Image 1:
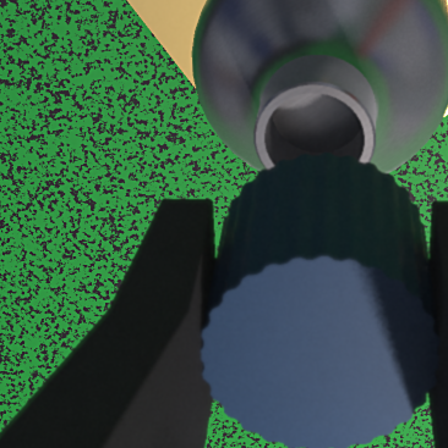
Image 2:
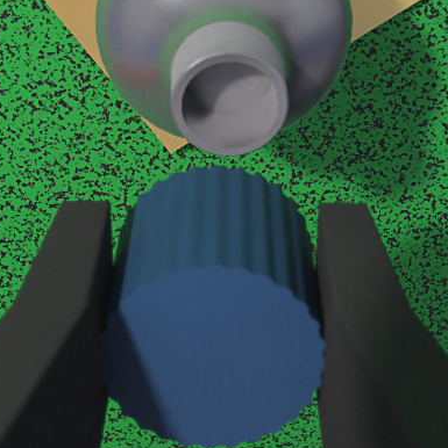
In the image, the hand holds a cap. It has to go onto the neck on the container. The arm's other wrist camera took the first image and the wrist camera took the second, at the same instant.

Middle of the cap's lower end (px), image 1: x=323, y=243
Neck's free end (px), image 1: x=314, y=139
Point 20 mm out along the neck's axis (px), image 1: x=307, y=196
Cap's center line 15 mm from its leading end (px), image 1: x=321, y=313
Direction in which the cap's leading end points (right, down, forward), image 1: [-0.01, -0.43, 0.90]
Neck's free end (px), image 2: x=229, y=106
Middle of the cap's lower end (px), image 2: x=215, y=250
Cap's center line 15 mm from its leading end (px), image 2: x=213, y=317
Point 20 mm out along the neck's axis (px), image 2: x=234, y=166
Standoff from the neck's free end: 38 mm
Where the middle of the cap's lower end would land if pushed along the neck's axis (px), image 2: x=210, y=120
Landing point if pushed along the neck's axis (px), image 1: x=334, y=125
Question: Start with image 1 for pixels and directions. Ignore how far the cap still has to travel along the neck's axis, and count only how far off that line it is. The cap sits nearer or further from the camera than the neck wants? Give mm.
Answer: Nearer, 3 mm.
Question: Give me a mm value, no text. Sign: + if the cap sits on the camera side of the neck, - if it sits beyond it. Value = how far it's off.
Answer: 3
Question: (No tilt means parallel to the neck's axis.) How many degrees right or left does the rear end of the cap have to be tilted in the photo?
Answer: 2° left.
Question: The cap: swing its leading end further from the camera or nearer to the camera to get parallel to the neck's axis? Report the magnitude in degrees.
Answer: Further, 2°
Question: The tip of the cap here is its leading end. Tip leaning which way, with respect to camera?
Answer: Toward the camera.
